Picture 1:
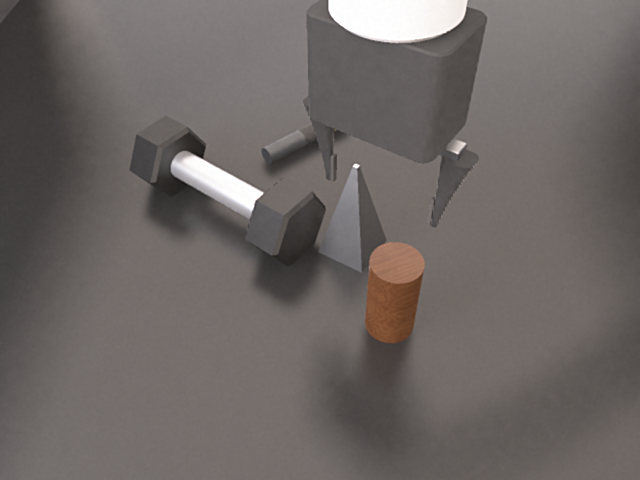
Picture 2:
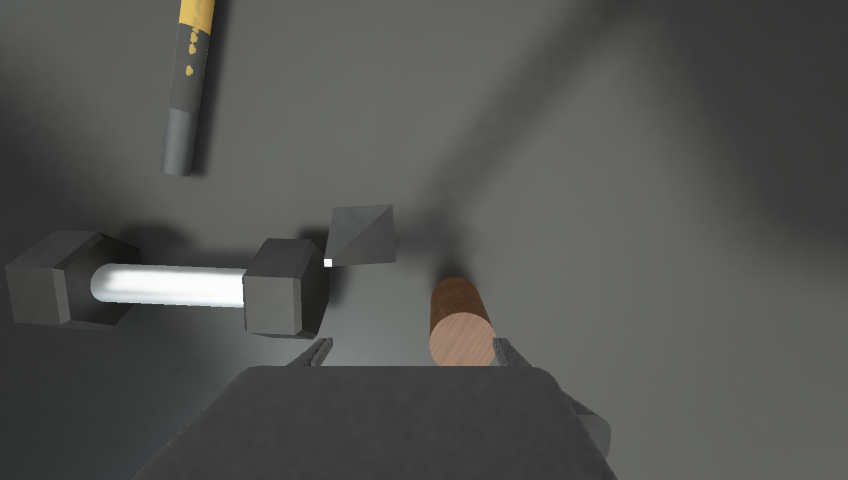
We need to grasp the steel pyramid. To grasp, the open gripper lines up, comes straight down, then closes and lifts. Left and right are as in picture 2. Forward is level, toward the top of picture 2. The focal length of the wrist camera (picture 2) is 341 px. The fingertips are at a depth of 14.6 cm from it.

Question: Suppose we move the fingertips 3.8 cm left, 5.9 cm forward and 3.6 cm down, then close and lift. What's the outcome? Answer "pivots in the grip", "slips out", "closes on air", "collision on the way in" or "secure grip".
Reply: closes on air

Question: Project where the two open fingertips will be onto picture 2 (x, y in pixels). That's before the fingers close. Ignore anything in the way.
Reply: (273, 199) and (407, 198)

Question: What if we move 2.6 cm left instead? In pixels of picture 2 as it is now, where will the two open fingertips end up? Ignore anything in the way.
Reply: (272, 340) and (429, 340)

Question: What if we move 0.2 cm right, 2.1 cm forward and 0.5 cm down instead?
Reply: (338, 290) and (495, 289)

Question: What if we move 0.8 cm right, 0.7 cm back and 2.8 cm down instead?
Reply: (364, 329) and (498, 329)

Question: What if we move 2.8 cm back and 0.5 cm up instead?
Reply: (332, 408) and (491, 409)
